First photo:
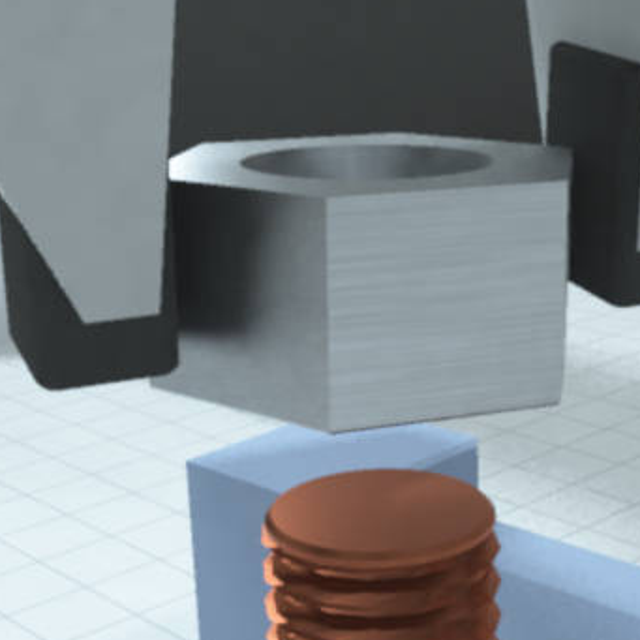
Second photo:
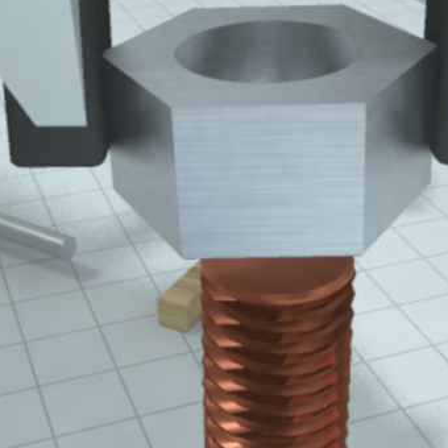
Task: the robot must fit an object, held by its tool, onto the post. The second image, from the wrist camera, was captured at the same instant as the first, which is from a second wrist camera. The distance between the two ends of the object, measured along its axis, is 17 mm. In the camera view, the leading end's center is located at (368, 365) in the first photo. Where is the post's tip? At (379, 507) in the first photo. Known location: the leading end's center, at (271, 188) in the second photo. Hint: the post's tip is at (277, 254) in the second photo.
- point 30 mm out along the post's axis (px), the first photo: (367, 143)
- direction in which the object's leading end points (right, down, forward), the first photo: [0.01, 0.96, 0.27]
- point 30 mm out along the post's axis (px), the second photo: (280, 22)
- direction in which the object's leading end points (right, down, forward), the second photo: [0.03, 0.89, 0.45]
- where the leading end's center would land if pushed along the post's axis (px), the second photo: (270, 269)
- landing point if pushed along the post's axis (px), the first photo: (373, 490)
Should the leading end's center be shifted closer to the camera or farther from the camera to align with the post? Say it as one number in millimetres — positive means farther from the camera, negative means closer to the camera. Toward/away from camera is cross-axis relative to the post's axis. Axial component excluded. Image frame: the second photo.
4
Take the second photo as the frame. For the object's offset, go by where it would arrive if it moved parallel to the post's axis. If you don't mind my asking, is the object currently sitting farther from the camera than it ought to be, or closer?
closer
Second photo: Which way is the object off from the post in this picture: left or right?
left
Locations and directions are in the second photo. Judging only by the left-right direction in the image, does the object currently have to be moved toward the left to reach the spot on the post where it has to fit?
No
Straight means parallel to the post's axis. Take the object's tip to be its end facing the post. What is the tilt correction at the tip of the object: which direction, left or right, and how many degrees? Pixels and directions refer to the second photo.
Left, 2°
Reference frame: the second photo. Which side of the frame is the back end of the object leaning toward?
Left
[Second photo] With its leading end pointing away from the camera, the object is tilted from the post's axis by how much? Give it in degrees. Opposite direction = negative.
0
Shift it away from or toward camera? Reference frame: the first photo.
Toward
